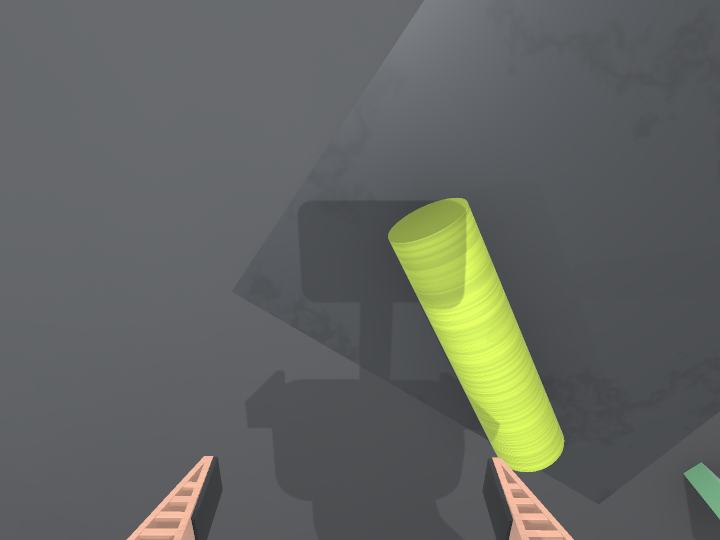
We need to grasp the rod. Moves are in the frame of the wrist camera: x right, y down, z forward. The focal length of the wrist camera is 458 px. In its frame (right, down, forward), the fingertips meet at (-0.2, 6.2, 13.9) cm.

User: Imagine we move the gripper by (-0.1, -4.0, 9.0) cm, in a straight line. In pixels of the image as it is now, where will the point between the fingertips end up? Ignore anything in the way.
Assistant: (354, 312)

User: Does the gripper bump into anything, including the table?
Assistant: Yes

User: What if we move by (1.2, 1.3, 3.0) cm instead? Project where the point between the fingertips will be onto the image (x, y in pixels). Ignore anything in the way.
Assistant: (387, 472)

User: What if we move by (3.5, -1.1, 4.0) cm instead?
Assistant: (443, 398)

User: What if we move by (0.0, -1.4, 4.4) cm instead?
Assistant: (354, 388)

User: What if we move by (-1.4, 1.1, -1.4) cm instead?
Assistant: (300, 535)
